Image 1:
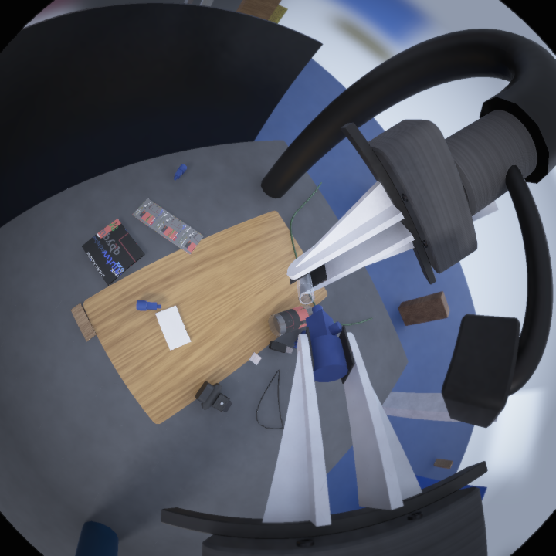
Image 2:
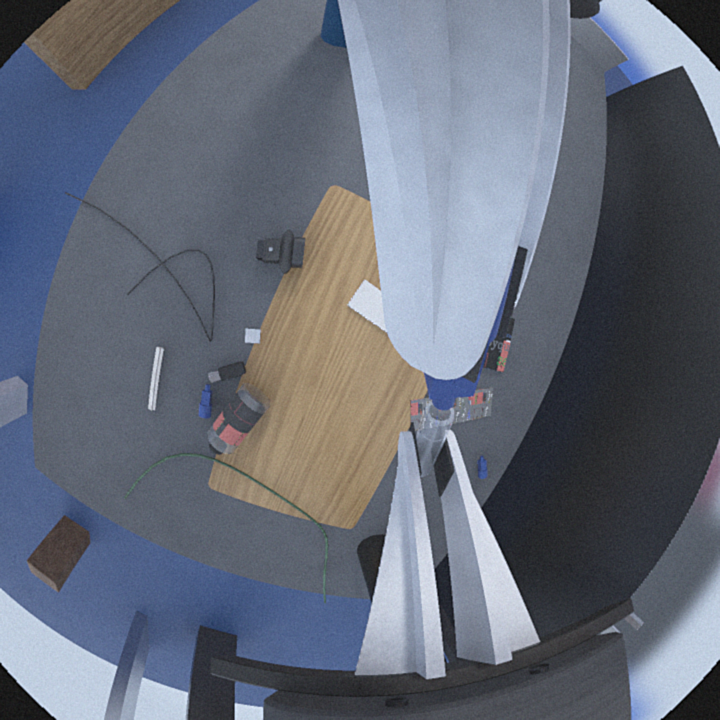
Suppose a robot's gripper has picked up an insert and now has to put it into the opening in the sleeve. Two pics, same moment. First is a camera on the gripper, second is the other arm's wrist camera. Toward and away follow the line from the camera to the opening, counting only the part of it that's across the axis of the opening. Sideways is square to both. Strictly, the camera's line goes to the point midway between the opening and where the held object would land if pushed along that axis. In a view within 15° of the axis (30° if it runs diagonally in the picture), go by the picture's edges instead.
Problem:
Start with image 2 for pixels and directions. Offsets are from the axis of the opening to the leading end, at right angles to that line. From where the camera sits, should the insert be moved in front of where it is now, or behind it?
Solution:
behind
